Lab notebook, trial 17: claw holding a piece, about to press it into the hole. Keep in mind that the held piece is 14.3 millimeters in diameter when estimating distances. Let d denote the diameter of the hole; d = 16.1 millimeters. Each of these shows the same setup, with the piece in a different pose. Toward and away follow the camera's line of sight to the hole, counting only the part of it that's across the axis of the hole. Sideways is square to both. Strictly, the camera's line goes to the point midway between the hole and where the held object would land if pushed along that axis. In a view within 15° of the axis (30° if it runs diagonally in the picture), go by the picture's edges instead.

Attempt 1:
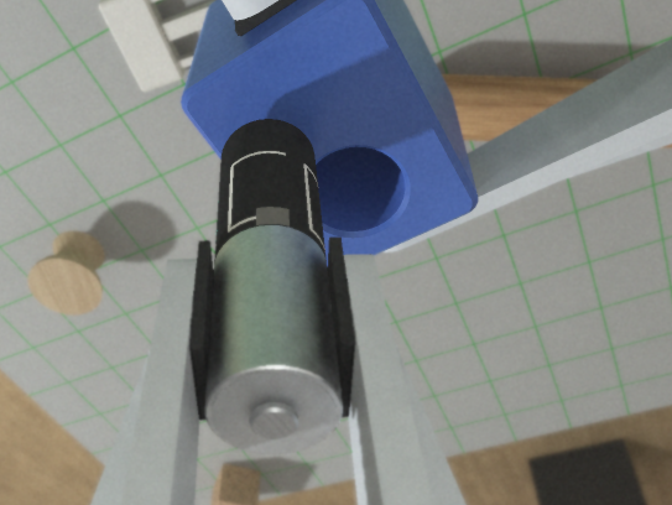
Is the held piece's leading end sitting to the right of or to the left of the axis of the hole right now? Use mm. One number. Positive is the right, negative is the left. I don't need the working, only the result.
-13.7
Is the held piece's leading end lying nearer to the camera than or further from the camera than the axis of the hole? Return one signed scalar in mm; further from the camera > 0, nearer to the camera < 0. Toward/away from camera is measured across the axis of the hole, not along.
-8.0
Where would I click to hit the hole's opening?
(354, 193)
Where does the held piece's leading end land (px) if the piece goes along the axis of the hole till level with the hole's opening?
(269, 149)
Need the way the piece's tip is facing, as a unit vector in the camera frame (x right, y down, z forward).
[0.00, -0.70, 0.71]

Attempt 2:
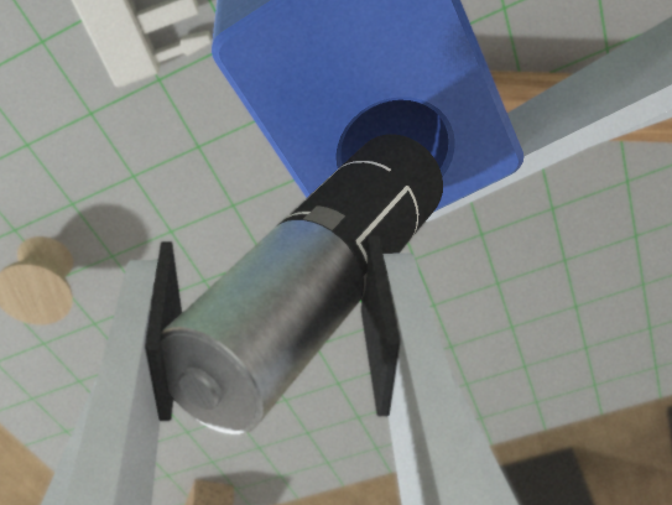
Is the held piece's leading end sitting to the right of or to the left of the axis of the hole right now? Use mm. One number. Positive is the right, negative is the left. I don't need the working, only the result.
-0.6
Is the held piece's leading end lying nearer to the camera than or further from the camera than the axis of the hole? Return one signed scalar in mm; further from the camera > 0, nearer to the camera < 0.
+2.2
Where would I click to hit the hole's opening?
(395, 153)
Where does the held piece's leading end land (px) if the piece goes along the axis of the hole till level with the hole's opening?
(394, 166)
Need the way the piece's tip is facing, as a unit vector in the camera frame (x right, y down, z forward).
[0.53, -0.57, 0.62]

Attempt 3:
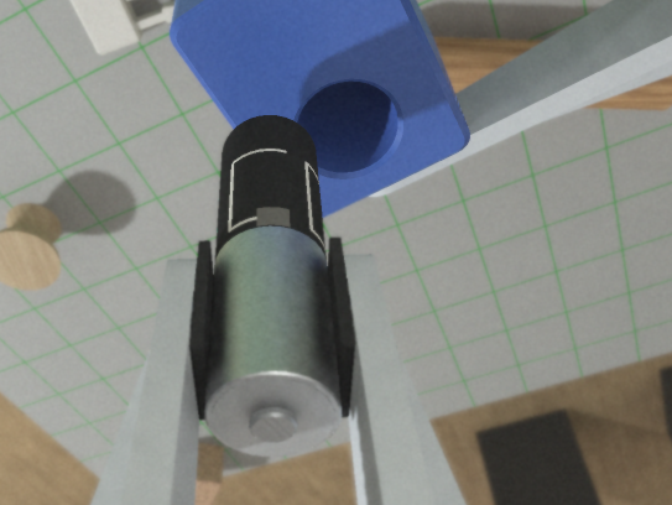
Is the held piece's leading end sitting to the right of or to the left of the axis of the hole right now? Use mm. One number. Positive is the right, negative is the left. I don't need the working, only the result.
-12.4
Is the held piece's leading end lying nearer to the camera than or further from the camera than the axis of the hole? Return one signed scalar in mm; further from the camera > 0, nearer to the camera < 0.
-1.8
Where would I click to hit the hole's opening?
(347, 131)
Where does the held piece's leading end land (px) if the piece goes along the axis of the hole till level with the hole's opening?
(268, 131)
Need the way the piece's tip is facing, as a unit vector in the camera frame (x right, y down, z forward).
[0.00, -0.72, 0.69]
